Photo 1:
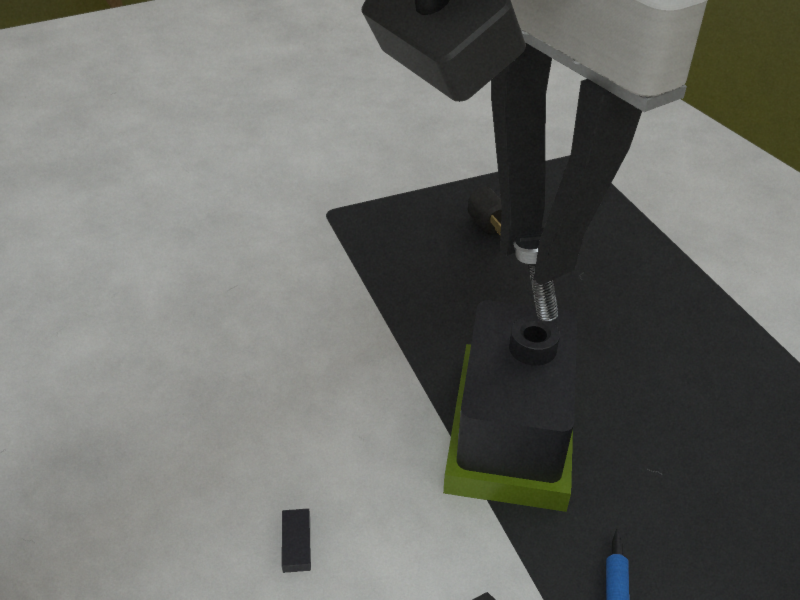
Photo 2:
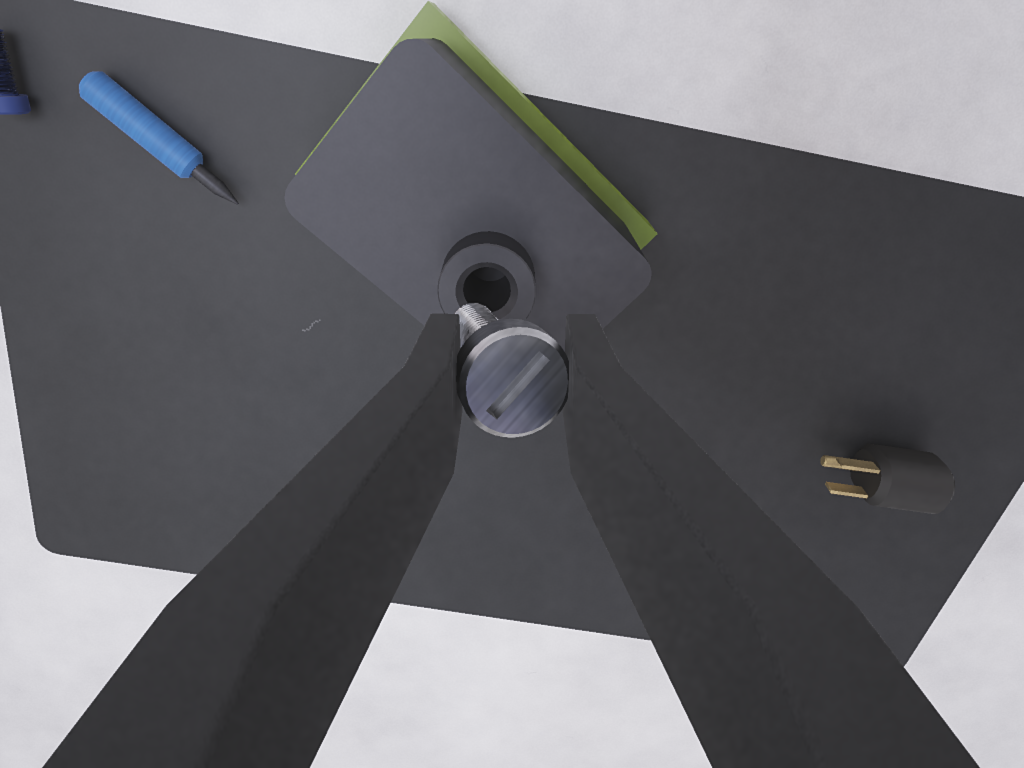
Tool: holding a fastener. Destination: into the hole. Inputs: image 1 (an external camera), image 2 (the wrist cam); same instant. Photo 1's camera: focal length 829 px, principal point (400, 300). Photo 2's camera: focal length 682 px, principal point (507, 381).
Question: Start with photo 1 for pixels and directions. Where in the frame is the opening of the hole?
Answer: (535, 331)

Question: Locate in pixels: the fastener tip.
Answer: (548, 315)

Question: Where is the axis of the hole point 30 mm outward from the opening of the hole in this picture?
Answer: (542, 292)

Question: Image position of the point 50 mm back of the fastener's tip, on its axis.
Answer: (535, 240)

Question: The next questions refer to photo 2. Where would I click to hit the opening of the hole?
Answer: (486, 292)

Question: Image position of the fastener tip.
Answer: (472, 324)

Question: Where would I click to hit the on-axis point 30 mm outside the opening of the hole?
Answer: (482, 334)

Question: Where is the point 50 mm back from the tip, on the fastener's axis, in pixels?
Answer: (516, 383)

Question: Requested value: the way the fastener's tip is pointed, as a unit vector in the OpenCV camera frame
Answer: [-0.22, -0.31, 0.93]

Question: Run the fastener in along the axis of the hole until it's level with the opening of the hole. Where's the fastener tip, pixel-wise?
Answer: (474, 306)

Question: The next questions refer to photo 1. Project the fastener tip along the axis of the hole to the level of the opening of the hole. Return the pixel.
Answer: (544, 332)

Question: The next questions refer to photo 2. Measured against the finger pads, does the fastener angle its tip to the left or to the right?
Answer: Left

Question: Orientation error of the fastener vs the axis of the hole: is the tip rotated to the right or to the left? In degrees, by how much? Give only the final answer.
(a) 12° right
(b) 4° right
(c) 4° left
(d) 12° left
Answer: d

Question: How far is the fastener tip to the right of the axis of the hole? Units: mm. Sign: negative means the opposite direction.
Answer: -3

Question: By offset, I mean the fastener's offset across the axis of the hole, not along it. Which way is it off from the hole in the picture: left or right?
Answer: Left

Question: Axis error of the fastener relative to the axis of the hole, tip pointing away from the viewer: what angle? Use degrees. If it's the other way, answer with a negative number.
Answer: 10

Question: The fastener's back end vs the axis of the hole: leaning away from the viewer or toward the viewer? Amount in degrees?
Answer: Toward, 10°

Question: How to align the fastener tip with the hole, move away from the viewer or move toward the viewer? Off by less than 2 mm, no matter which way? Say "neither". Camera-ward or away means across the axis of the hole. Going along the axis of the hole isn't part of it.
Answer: Toward

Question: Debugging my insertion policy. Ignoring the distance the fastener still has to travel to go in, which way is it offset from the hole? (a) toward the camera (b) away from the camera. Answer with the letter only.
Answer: b
